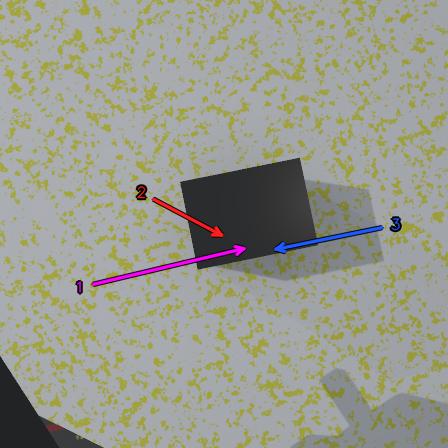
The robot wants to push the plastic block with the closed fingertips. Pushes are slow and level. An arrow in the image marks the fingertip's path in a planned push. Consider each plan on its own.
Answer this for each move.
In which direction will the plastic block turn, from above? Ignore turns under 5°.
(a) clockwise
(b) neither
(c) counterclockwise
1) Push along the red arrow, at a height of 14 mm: c
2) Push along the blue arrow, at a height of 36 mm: a
